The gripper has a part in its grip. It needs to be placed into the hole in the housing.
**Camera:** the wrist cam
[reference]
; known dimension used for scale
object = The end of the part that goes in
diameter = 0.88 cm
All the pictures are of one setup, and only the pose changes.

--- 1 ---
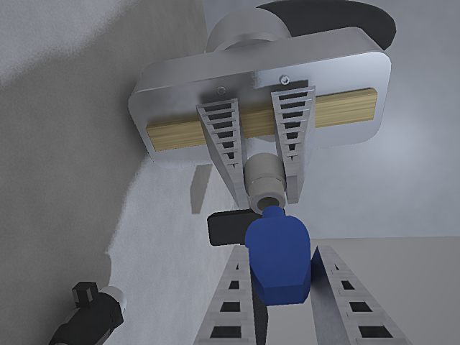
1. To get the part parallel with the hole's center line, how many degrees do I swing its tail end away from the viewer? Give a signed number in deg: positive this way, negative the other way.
+2

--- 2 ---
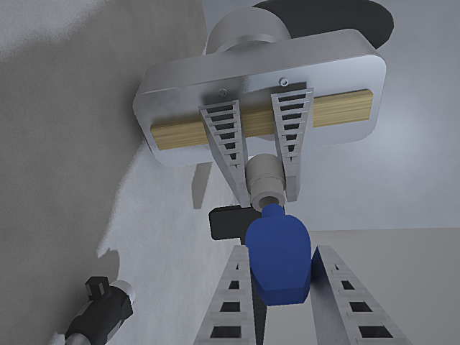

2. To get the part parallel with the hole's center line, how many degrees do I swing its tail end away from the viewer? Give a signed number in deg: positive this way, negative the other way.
0

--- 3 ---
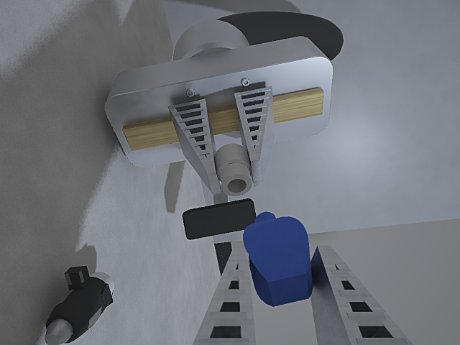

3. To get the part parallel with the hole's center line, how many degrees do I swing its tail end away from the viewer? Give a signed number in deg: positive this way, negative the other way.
+11

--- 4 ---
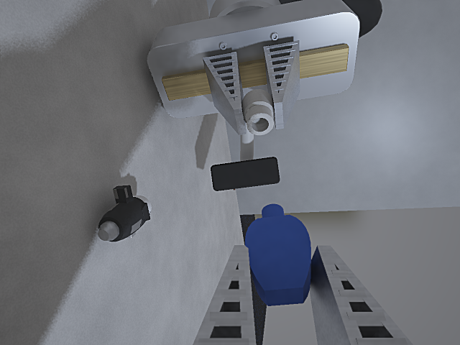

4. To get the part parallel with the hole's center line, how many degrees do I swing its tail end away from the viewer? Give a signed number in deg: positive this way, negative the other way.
0

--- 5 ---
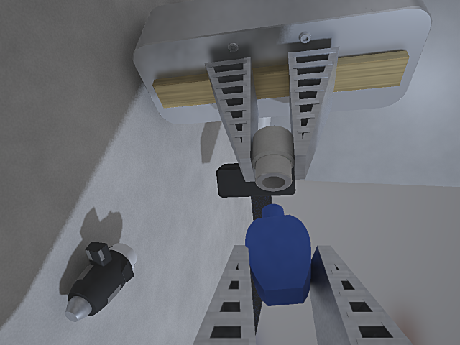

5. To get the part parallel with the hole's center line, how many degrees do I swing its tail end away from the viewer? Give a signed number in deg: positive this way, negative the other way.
+11

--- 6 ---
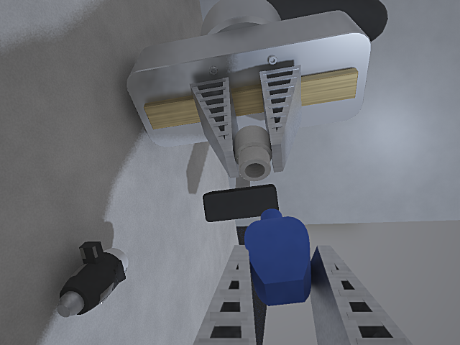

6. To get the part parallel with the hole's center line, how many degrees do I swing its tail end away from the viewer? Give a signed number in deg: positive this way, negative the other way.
+9

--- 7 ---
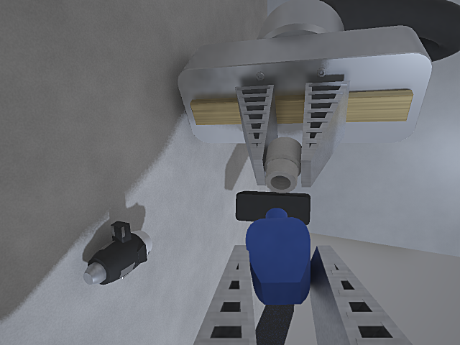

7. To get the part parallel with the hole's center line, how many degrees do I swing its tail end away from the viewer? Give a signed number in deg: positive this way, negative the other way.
+9

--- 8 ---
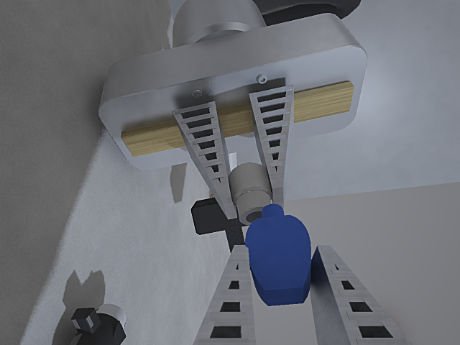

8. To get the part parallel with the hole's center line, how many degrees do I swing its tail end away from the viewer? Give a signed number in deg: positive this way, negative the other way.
+7
